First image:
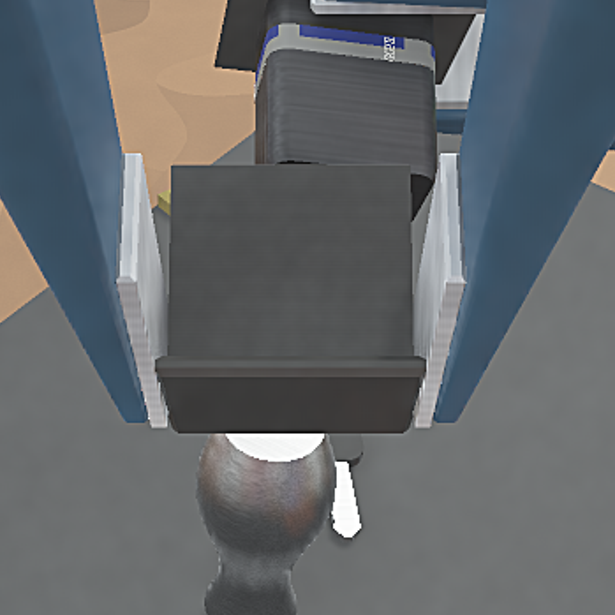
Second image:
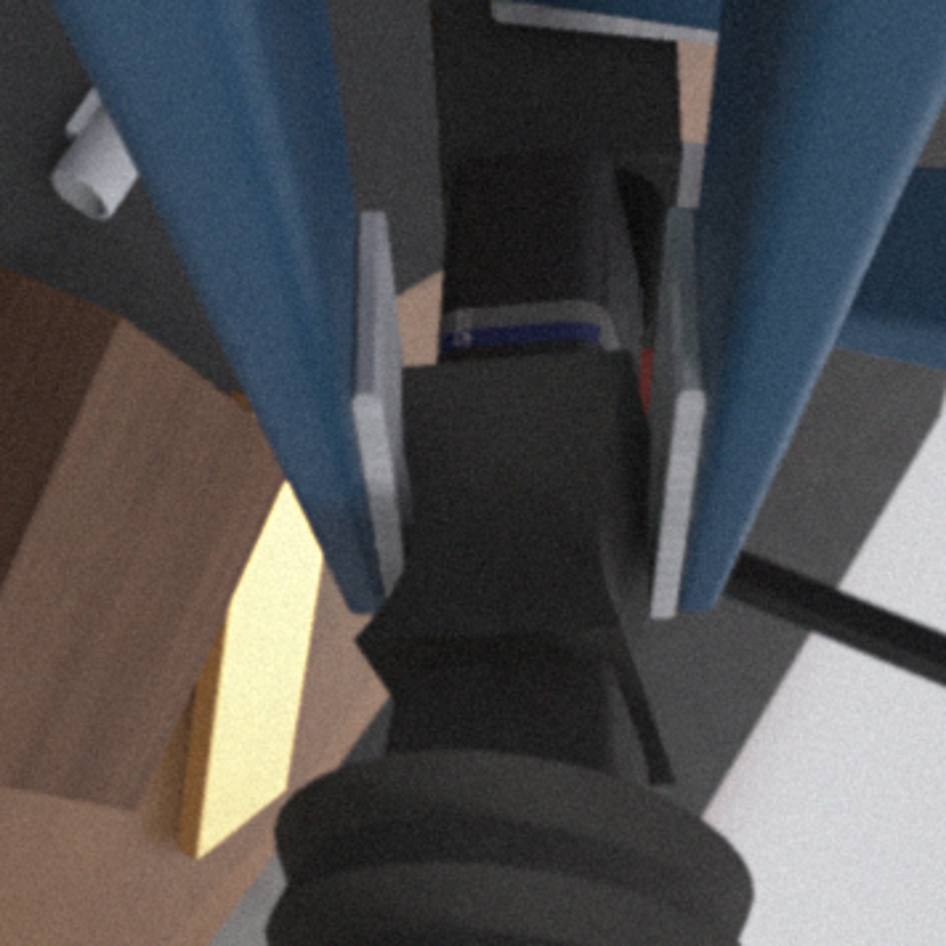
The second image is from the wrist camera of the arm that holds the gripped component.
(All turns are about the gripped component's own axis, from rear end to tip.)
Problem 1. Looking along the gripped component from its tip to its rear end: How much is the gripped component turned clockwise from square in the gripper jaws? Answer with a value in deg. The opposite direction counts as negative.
11

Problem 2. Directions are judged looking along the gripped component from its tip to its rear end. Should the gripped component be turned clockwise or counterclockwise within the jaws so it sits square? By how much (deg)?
Counterclockwise, 11°

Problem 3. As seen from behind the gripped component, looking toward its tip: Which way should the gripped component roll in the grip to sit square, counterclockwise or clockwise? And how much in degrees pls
Clockwise, 11°
